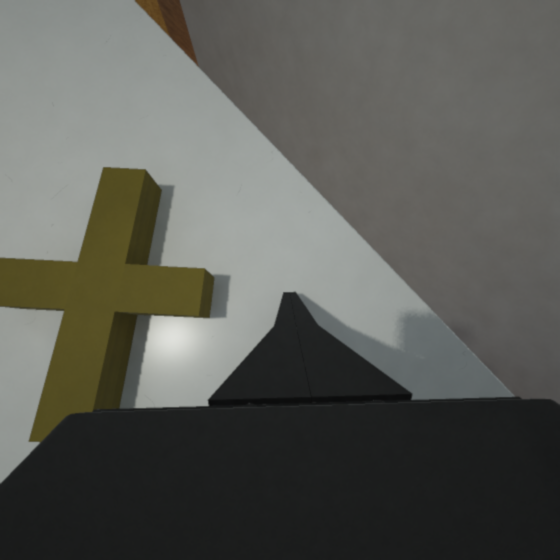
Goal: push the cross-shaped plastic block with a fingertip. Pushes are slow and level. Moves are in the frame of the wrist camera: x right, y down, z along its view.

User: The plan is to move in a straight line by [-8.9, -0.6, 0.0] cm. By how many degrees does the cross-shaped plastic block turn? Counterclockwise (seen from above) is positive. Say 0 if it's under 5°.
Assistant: 0

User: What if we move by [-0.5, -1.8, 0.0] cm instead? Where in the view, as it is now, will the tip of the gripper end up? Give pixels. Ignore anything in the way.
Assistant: [281, 276]

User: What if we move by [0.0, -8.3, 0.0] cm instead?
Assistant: [289, 182]

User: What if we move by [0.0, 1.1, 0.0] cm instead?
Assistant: [289, 317]
